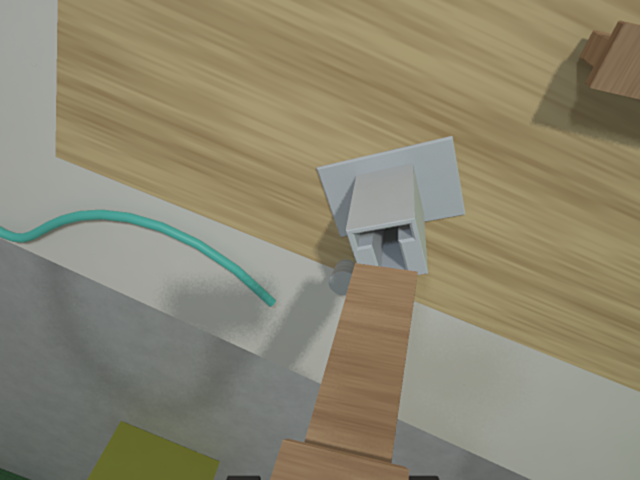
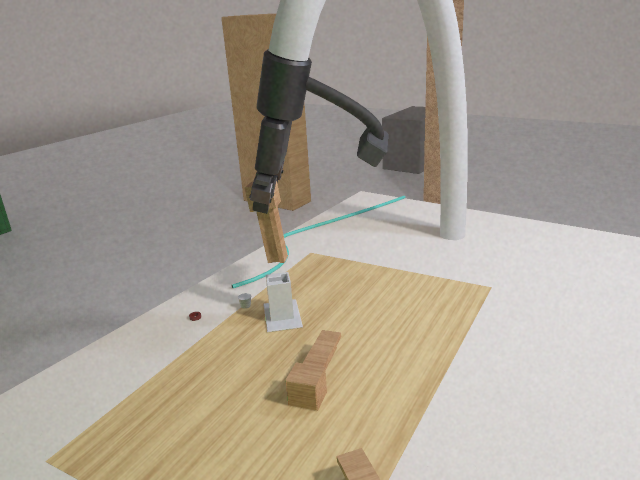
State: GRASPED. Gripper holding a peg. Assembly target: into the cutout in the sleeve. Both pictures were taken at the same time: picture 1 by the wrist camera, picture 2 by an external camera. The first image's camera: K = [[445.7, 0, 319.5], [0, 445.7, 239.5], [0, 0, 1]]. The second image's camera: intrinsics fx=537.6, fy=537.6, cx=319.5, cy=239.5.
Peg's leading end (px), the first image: [385, 287]
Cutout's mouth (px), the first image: [387, 252]
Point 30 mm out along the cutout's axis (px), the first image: [385, 299]
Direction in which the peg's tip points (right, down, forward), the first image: [0.25, -0.66, 0.70]
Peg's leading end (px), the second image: [277, 260]
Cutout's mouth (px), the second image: [277, 278]
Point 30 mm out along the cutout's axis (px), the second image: [275, 257]
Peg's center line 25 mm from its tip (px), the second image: [273, 241]
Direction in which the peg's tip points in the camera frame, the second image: [0.18, 0.94, 0.28]
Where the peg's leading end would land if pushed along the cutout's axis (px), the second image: [279, 278]
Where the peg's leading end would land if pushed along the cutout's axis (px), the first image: [387, 249]

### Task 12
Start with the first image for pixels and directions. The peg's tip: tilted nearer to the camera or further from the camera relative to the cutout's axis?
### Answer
Nearer

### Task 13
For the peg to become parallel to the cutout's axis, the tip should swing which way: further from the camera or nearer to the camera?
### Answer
Further

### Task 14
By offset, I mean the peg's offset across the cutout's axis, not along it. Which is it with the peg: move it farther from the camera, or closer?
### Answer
Move it farther from the camera, 1.8 mm.

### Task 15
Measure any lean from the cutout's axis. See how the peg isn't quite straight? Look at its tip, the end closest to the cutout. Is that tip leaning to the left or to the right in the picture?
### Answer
Right

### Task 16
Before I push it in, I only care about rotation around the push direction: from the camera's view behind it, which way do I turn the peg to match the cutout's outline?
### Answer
Counterclockwise

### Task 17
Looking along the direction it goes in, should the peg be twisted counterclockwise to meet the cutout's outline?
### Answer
Yes.

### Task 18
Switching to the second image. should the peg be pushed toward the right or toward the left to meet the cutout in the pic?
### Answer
toward the left

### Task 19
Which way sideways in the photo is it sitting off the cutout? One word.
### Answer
right
